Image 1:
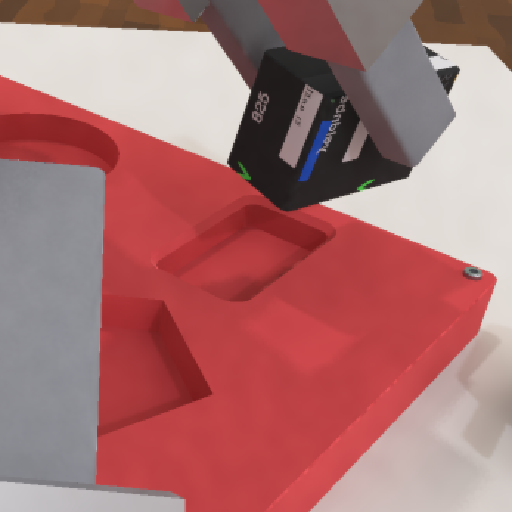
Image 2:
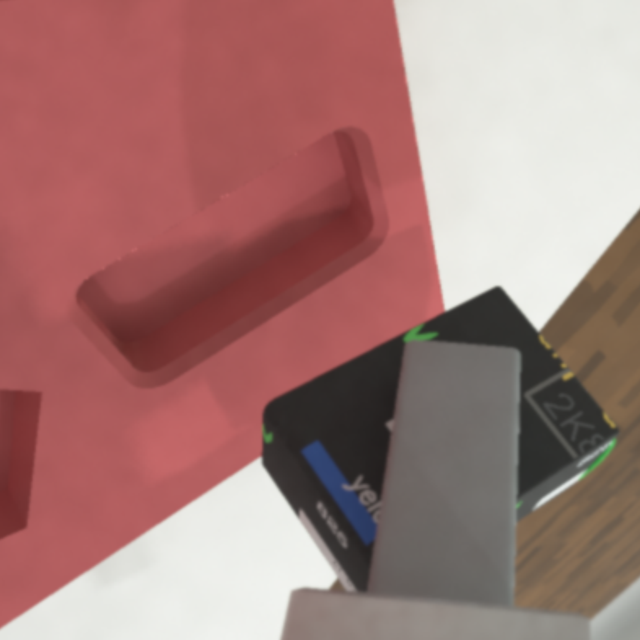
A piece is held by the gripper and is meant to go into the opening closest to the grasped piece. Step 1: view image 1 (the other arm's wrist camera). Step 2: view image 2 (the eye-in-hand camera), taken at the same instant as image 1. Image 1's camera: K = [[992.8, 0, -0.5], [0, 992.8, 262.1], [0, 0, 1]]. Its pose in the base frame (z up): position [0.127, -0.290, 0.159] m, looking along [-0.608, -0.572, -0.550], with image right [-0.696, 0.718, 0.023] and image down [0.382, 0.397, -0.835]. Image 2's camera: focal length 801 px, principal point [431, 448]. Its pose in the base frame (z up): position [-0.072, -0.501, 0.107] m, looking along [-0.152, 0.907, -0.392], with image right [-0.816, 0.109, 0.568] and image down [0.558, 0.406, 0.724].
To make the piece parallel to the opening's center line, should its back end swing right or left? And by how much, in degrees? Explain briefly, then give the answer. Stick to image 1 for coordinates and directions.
Leading end at [318, 169]
10 mm back along its center line: [332, 136]
If it were straight, that would be at [326, 134]
The difference has a component of 6.0 px right
At about 4.19 px/mm, that's 6.0 / 4.19 = 1.4 mm
Its back end leans asin(1.4 / 10) = 8° that way, so its leading end points left
=> Left, 8 deg
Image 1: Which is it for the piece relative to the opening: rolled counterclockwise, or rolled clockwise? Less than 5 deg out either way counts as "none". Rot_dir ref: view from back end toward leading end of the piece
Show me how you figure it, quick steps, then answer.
Across its leading end, its midline runs from [288, 146] to [351, 195]
Matched to the opening, that would run from [281, 148] to [358, 191]
So it's rolled about 15° clockwise
=> Clockwise
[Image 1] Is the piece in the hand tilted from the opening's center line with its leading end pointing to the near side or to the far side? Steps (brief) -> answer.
If it were straight, the piece would be seen about 64° from end-on
It's seen about 61° from end-on
Its back end leans 64 - 61 = 3° to the near side, so its leading end points to the far side
=> Far side
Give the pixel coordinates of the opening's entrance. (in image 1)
[245, 243]
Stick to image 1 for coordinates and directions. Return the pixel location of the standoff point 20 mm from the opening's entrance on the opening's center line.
[257, 178]
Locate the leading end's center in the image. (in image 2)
[381, 374]
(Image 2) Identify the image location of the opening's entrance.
[245, 266]
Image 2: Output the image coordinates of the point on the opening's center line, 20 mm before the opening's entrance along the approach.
[307, 349]
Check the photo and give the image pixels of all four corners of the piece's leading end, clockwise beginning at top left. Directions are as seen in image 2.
[261, 403], [504, 280], [471, 353], [260, 468]
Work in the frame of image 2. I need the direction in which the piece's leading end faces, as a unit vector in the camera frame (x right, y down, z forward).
[-0.58, -0.78, 0.24]
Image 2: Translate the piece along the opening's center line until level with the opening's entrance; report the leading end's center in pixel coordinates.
[308, 282]
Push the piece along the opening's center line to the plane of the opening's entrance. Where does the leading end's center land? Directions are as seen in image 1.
[301, 249]
